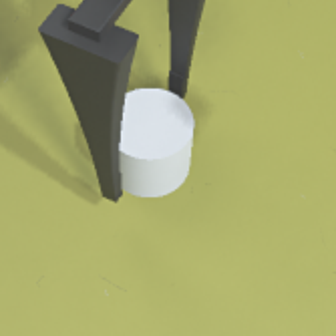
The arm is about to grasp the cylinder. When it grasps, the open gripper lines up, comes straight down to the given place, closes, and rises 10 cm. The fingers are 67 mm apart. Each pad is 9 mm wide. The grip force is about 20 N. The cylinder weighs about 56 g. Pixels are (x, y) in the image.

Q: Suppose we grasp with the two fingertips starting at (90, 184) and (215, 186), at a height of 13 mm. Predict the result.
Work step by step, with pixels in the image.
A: Way in: clear.
The fingers overlap it by 25 mm from their tips.
They meet a corner or a slope.
That's too steep for friction to hold.
Answer: It slips out as the fingers close.
